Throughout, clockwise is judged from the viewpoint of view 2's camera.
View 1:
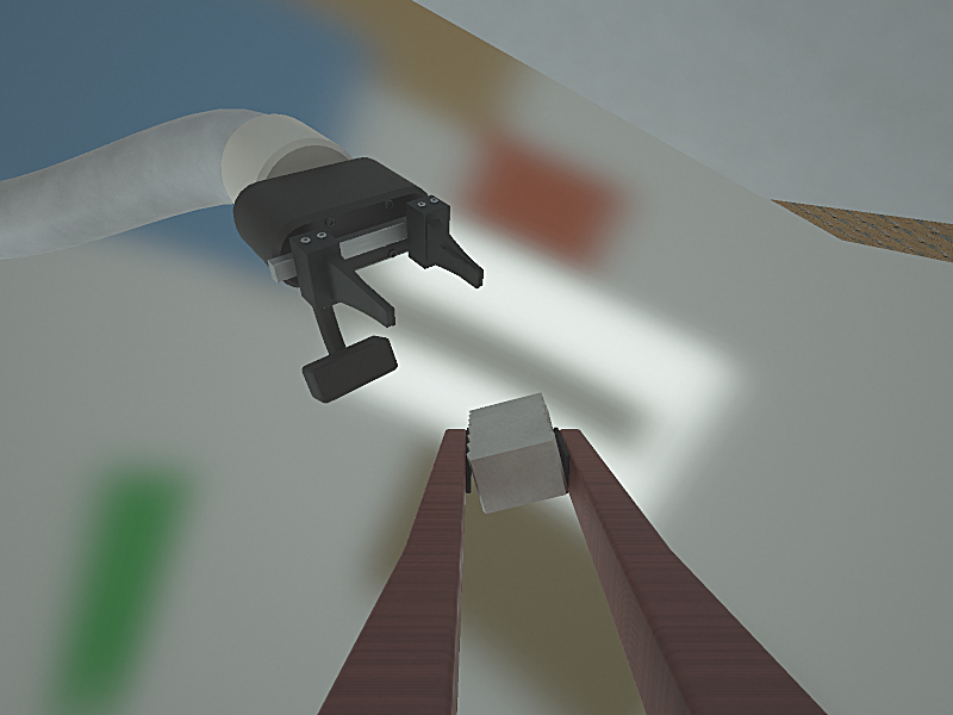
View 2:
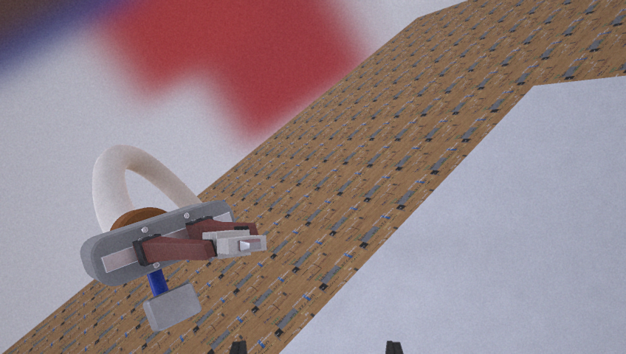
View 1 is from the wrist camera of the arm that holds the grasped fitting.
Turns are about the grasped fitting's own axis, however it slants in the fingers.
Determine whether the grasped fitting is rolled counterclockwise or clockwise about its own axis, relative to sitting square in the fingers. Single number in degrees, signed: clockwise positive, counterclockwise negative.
15.1
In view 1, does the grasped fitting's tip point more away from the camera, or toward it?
away
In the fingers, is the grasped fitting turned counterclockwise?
no
